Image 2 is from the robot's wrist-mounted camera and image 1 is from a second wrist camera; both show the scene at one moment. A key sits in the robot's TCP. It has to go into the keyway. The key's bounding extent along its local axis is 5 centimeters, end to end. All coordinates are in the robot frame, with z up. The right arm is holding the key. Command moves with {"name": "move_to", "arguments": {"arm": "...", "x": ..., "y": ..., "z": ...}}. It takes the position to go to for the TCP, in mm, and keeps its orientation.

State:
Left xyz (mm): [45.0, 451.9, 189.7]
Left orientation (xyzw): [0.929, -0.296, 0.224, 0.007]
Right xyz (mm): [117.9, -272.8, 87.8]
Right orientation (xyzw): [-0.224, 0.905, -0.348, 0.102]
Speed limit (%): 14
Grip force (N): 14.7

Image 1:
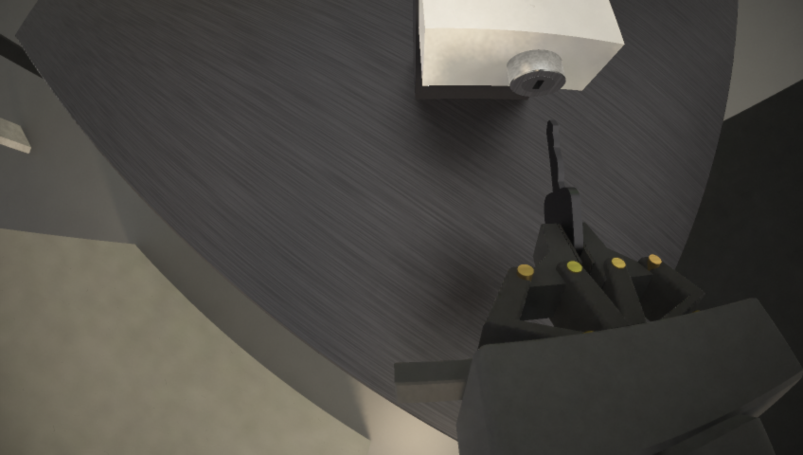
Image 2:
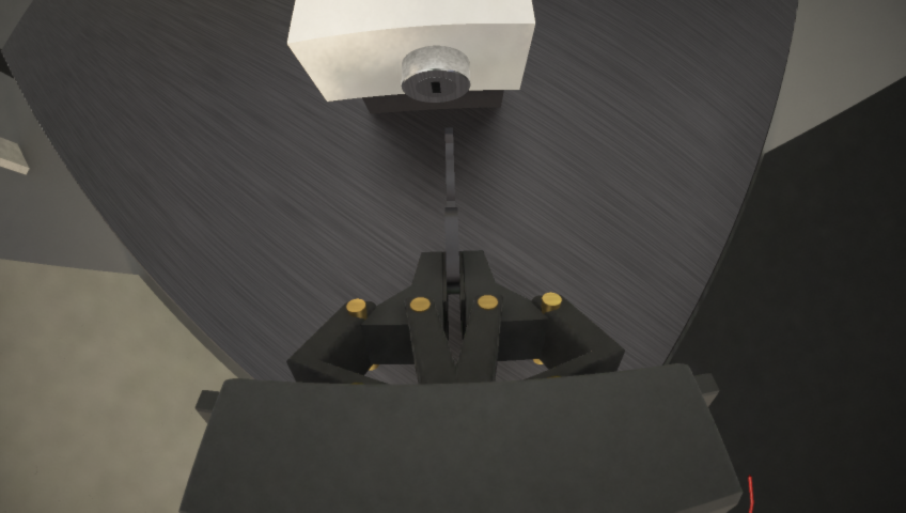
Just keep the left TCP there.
{"name": "move_to", "arguments": {"arm": "left", "x": 45.0, "y": 451.9, "z": 189.7}}
